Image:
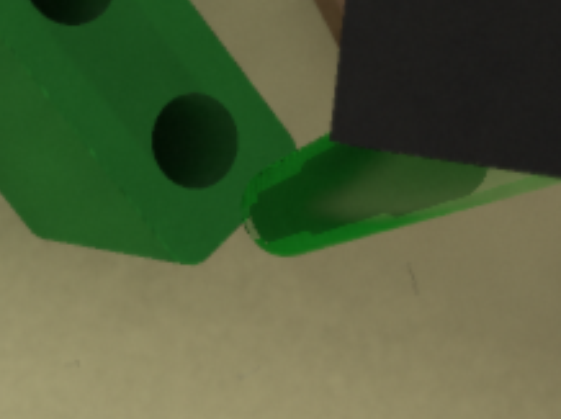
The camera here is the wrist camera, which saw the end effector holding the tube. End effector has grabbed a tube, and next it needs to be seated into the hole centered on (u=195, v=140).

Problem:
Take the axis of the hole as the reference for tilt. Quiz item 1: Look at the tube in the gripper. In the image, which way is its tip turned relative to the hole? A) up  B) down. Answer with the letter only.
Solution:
B

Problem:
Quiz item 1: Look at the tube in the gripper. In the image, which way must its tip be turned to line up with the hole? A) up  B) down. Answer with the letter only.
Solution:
A

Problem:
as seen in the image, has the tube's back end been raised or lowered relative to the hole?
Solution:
it's been raised.

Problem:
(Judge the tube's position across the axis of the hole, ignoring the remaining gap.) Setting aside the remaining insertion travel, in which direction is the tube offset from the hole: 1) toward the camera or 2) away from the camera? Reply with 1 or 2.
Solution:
2

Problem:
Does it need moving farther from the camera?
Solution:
No.

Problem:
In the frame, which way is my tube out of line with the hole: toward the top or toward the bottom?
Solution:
bottom

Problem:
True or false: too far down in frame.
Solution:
True

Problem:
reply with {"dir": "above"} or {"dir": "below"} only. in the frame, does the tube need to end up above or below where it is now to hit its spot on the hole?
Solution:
{"dir": "above"}

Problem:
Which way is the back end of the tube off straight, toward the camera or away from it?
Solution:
Toward the camera, by 13°.

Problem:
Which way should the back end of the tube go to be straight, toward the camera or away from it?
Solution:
Away from the camera, by 13°.

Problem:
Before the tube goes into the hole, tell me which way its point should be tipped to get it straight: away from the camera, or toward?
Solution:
Toward
